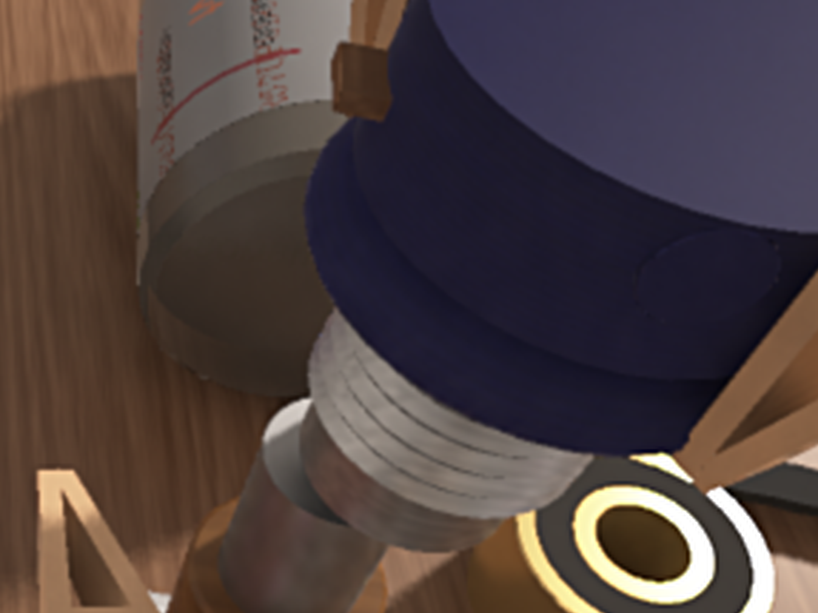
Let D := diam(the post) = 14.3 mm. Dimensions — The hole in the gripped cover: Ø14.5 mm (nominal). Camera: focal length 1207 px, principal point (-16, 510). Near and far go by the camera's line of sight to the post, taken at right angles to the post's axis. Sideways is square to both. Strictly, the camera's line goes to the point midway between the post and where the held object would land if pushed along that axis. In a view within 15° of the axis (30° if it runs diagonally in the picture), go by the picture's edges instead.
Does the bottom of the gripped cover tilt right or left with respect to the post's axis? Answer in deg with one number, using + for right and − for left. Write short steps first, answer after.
Bottom at (403, 463)
30 mm back along its center line: (588, 192)
If it were straight, that would be at (558, 190)
The difference has a component of 28.2 px right
At about 16.05 px/mm, that's 28.2 / 16.05 = 1.8 mm
Its back end leans asin(1.8 / 30) = 3° that way, so its bottom points left
=> -3

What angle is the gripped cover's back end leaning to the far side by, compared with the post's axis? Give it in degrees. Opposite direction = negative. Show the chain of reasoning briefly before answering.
If it were straight, the gripped cover would be seen about 42° from end-on
It's seen about 44° from end-on
Its back end leans 44 - 42 = 2° to the far side, so its bottom points to the near side
=> 2

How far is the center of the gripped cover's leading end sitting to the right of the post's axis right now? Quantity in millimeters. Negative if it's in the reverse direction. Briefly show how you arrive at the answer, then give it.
Bottom at (403, 463), post at (343, 459)
Gap along the axis ≈ 1.9 mm
Pushed straight on, it lands at (396, 476)
Its miss has a component of 54.1 px right
Scale that way ≈ 11.82 px/mm
Offset = 54.1 / 11.82 = 4.6 mm
=> 4.6
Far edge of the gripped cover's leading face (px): (437, 396)
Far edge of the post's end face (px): (372, 406)
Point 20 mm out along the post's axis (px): (424, 298)
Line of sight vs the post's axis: 41°
